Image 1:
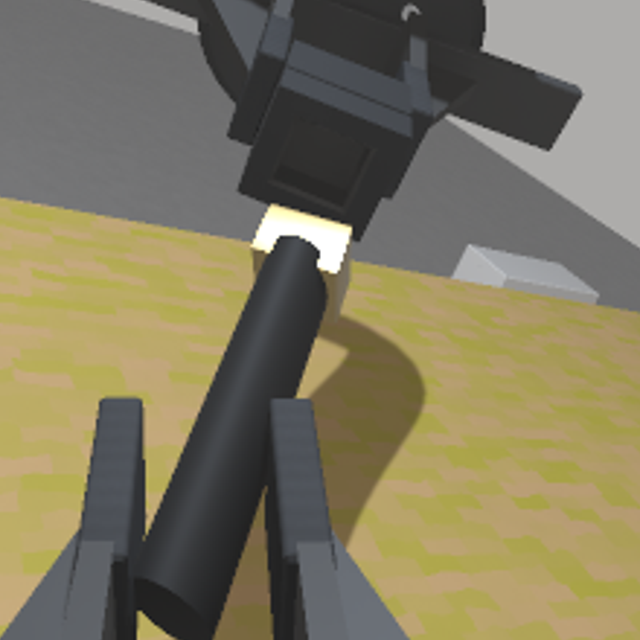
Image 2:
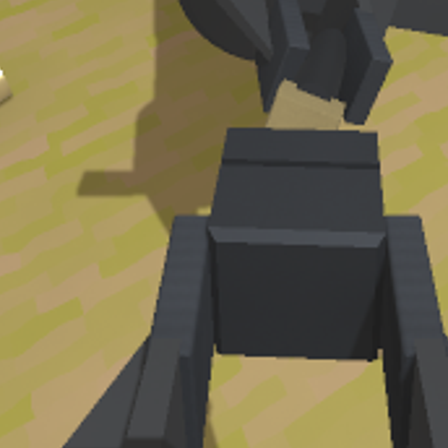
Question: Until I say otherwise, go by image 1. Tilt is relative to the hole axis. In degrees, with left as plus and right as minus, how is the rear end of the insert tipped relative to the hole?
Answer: +10°
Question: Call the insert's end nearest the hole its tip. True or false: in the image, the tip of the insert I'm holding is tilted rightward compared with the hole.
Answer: True
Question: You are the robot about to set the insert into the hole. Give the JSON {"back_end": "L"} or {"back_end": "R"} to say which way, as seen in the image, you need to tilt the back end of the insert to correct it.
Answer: {"back_end": "R"}
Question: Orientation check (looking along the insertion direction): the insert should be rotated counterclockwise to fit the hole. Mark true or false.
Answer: False
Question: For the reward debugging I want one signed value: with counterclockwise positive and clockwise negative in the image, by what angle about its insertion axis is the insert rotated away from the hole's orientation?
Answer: 18°
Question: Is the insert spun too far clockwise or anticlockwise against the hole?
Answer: anticlockwise
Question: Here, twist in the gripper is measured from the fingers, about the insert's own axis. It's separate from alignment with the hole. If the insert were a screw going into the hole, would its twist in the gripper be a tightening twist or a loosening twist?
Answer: It would be a loosening twist of 6 degrees.
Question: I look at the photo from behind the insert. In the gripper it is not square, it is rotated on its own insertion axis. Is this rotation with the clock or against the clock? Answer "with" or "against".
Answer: against
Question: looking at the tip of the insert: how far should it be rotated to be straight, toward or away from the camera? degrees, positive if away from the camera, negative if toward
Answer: +18°
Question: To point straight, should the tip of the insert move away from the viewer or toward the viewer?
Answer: away
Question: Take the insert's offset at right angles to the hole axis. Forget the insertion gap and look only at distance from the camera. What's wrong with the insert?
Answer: Too far from the camera.
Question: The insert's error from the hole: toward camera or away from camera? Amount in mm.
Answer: Away from camera, 4 mm.
